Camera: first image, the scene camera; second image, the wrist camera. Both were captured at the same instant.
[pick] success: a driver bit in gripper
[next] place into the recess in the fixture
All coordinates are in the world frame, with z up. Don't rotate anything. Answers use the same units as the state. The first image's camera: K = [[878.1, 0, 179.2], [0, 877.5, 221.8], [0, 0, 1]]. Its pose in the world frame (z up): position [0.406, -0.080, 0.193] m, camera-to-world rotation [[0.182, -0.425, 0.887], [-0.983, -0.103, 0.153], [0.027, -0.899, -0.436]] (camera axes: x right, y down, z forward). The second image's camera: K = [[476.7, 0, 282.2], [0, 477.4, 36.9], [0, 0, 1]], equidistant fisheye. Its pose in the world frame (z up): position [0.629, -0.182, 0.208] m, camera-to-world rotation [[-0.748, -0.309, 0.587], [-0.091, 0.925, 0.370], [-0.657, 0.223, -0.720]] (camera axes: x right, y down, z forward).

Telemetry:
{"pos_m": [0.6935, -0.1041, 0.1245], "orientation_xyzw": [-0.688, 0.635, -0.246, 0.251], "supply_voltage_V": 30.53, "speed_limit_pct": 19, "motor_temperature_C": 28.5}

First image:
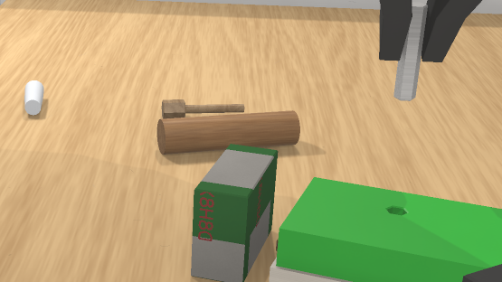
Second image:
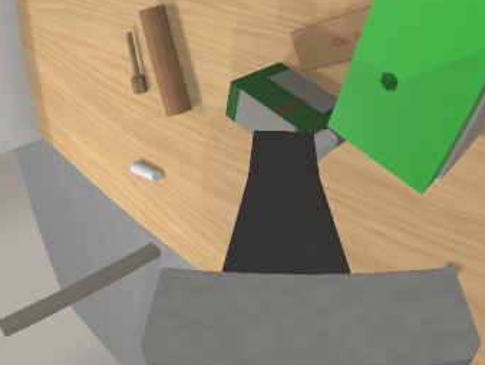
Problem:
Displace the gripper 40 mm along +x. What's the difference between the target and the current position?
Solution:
[0.0400, 0.0000, 0.0000]
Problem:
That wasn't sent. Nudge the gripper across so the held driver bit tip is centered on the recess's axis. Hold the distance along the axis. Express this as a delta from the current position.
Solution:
[0.0040, -0.0034, 0.0000]
